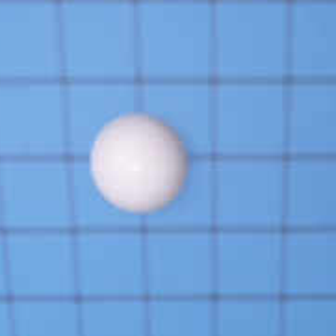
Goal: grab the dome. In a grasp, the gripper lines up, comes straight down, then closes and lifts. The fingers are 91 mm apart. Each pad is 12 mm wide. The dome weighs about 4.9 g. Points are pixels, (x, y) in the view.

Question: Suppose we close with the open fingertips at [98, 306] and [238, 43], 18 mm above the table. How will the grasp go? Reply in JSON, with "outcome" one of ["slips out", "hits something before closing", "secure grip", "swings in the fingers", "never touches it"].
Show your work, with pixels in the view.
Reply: Way in: clear.
Between the pads: nothing. They close 3 mm short of it.
Answer: {"outcome": "never touches it"}
